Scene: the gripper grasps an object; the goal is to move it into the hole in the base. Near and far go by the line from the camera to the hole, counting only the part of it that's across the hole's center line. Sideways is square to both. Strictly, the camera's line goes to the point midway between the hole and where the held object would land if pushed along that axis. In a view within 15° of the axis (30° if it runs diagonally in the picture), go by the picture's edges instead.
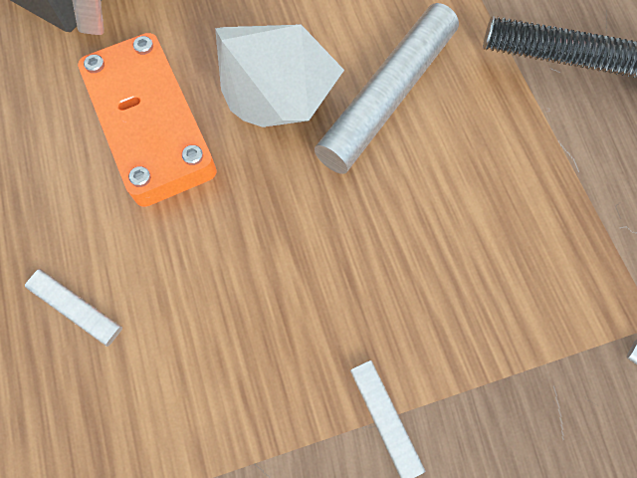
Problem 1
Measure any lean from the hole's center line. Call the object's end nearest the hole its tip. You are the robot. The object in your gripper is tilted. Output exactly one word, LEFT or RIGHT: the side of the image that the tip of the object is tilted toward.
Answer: LEFT
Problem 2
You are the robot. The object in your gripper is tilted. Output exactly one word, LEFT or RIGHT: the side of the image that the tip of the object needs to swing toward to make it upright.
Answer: RIGHT
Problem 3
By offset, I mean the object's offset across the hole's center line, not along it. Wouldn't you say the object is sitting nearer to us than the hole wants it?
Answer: No
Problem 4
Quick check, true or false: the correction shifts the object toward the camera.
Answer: True
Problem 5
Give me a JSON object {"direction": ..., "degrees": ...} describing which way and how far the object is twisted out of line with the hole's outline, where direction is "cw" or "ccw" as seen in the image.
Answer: {"direction": "cw", "degrees": 22}
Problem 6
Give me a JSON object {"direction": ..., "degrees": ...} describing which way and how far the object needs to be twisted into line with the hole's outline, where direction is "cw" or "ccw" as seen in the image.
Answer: {"direction": "ccw", "degrees": 22}
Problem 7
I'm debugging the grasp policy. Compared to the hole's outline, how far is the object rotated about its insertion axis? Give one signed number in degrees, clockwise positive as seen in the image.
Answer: 22°
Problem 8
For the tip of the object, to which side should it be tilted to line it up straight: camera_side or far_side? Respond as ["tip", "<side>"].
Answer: ["tip", "camera_side"]
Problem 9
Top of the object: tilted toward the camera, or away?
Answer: Toward
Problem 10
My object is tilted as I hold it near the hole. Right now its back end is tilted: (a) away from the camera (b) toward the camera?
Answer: b
